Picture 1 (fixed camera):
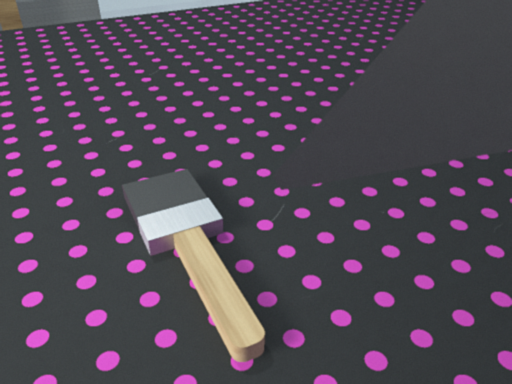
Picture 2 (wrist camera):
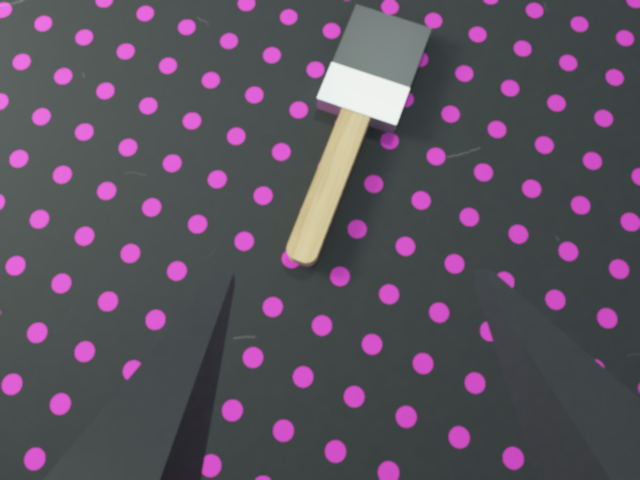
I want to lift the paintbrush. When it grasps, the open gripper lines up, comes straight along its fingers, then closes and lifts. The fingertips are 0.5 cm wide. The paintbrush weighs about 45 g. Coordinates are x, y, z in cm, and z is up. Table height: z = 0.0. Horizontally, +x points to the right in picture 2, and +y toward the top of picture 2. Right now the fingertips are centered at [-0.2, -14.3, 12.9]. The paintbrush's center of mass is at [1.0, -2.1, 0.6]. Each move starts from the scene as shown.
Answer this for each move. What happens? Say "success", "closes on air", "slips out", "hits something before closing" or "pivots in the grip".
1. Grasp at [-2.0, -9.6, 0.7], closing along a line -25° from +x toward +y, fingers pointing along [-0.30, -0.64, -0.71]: success
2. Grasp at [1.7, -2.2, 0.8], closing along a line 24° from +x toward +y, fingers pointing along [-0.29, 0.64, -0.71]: slips out
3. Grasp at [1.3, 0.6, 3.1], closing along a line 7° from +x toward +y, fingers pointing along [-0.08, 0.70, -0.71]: closes on air
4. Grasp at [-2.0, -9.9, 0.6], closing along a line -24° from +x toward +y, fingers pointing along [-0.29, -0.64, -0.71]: success
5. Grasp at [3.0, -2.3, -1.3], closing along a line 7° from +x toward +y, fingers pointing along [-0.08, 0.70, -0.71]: hits something before closing
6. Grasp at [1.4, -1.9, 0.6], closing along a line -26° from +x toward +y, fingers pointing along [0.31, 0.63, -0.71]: success
